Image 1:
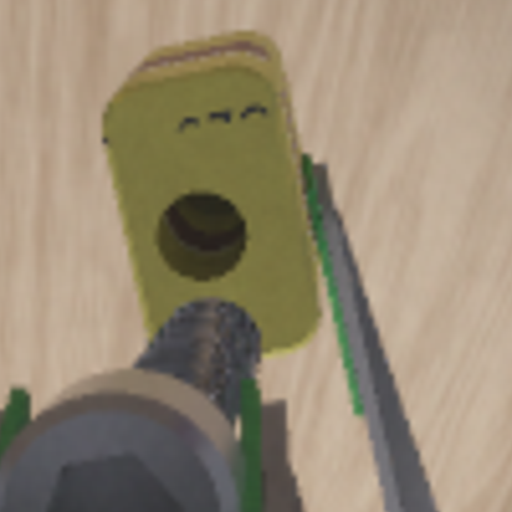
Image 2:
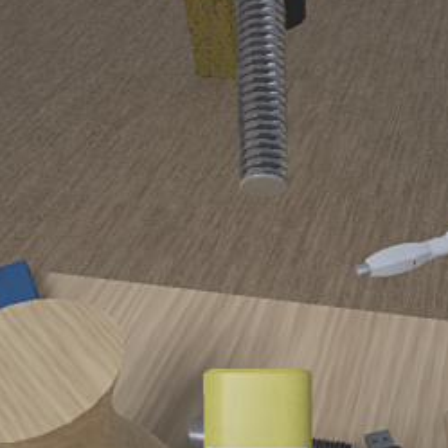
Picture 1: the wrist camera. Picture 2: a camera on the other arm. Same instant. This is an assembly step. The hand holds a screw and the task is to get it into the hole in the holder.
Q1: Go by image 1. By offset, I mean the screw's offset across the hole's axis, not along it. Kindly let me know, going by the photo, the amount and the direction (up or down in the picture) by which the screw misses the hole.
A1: Down, 4.1 mm
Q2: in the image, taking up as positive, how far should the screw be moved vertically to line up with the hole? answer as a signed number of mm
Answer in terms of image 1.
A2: +4.1 mm
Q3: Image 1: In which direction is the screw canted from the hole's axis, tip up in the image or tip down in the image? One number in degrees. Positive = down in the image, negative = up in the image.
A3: 5.5
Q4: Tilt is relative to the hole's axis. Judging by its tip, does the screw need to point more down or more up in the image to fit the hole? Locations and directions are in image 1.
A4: up
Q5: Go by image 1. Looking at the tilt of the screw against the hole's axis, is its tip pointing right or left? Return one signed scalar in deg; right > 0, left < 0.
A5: 2.5
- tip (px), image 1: [212, 347]
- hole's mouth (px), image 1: [201, 236]
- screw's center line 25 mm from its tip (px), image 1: [188, 386]
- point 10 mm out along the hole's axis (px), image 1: [197, 251]
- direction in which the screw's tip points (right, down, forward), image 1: [0.07, -0.06, 1.00]
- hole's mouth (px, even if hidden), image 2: [254, 372]
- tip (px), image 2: [263, 188]
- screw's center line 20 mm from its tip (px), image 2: [262, 107]
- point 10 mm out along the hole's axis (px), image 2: [254, 331]
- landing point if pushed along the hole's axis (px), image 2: [264, 371]
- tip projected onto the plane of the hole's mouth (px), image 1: [227, 265]
